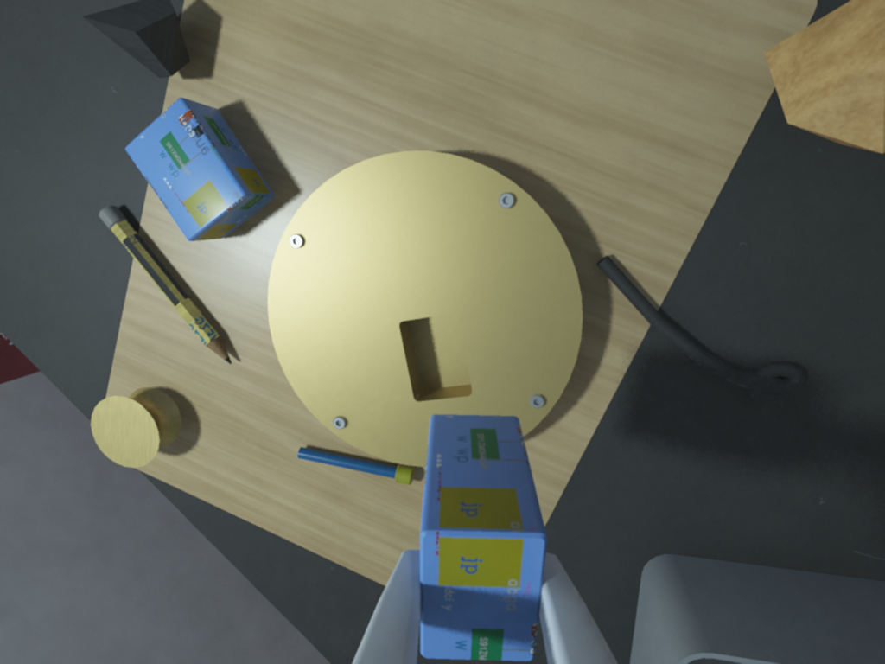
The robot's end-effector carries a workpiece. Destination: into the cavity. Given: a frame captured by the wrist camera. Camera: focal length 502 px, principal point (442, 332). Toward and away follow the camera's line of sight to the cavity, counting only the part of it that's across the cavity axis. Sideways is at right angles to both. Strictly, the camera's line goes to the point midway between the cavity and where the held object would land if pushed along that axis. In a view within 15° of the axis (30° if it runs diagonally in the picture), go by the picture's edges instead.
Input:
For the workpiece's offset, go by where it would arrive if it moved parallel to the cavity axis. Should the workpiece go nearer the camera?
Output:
Yes
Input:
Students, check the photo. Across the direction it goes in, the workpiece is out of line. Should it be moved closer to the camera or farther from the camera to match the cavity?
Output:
Closer
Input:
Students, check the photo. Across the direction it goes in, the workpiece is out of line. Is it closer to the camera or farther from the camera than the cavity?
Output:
Farther
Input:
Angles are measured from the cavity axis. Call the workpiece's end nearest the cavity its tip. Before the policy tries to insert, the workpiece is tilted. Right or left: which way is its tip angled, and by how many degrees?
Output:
Left, 11.0 degrees
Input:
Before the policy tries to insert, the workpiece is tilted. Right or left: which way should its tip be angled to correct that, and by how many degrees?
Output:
Right, 11.0 degrees
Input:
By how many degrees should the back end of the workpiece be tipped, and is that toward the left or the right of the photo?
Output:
11.0°, toward the left.
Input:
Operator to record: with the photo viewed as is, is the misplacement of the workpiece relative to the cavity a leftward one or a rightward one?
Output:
Rightward
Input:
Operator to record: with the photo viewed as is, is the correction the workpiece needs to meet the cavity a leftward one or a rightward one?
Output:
Leftward
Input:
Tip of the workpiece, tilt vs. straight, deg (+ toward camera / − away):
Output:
3.5°
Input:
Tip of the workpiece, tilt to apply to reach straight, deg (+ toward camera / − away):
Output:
-3.5°
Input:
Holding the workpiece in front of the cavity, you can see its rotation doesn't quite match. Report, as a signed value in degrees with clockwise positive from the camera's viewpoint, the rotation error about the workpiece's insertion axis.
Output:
+11.9 degrees
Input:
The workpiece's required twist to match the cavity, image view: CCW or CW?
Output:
CCW
